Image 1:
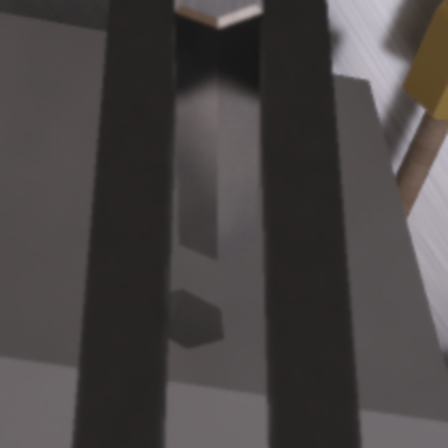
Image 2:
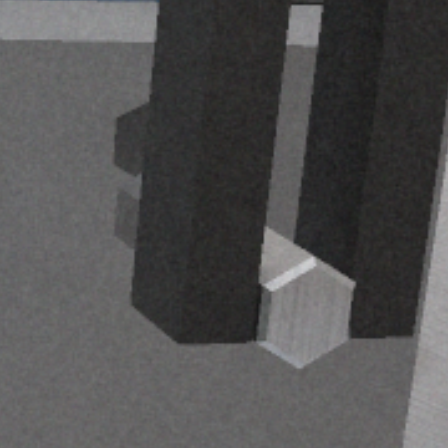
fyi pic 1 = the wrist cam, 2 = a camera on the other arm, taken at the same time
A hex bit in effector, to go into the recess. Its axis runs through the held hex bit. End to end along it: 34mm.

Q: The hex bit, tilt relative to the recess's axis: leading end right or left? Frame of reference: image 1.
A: right
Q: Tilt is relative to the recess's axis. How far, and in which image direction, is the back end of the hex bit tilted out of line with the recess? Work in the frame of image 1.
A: 12° to the left
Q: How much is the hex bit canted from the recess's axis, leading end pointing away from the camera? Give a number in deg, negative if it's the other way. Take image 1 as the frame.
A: 11
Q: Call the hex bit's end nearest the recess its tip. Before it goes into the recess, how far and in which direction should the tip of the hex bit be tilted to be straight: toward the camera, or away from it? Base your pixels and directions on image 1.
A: 11° toward the camera
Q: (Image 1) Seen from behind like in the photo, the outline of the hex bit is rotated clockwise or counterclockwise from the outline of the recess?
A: clockwise
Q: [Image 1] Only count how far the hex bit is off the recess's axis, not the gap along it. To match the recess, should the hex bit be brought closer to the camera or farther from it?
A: Closer
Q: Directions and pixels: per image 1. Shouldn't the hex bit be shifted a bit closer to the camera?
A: Yes
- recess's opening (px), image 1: (184, 318)
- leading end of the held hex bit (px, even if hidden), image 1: (217, 232)
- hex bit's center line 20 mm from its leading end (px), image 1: (217, 99)
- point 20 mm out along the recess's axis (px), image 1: (230, 180)
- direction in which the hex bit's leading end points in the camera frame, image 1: [0.02, 0.75, 0.66]
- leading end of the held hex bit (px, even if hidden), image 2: (154, 208)
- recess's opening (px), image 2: (157, 142)
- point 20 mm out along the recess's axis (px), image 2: (181, 217)
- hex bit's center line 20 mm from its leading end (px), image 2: (238, 266)
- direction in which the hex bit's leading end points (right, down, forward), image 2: [-0.28, -0.31, 0.91]
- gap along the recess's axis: 0.0105 m
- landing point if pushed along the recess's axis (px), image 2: (142, 169)
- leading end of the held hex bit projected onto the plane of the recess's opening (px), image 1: (194, 302)
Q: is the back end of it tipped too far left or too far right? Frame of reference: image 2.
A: right
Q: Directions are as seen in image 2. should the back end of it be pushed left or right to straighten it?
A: left
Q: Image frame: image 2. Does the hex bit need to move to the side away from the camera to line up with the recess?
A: No
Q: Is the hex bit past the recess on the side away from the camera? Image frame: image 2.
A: Yes
